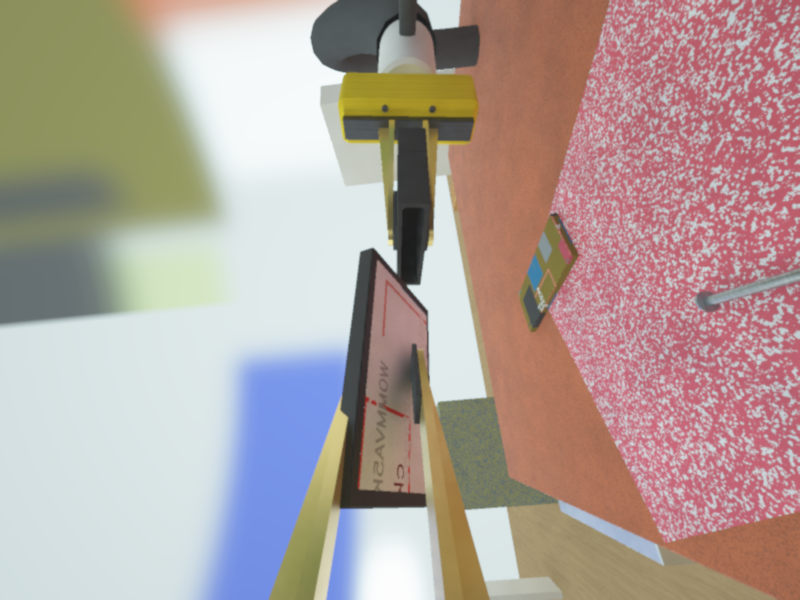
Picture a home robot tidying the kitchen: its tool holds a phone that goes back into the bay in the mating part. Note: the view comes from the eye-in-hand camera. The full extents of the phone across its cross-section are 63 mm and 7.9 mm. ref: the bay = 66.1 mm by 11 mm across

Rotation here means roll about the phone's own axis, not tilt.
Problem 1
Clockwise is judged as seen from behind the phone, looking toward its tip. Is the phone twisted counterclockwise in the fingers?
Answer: yes
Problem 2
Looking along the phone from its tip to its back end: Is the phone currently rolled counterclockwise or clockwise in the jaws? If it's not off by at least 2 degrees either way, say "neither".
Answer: clockwise
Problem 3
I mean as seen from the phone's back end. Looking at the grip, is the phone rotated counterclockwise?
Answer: yes
